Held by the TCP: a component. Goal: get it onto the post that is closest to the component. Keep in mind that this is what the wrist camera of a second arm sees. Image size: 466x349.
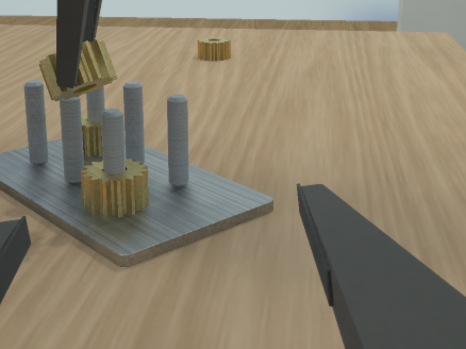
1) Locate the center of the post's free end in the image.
(112, 110)
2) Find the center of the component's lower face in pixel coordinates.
(84, 88)
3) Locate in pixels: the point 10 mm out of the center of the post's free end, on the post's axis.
(110, 82)
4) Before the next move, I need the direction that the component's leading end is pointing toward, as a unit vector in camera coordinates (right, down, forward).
[0.35, 0.93, -0.09]
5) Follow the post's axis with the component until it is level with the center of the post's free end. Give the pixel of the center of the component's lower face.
(86, 111)
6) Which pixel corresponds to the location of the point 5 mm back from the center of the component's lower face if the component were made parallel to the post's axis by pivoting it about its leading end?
(84, 74)
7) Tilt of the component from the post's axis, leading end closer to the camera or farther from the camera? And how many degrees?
24 degrees closer
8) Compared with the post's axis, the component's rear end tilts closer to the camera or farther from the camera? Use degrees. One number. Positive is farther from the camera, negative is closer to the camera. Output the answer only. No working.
24
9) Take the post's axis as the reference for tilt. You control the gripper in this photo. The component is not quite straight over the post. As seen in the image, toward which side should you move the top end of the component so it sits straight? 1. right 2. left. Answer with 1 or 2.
1
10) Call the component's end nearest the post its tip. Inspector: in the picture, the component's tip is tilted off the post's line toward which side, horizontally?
Right
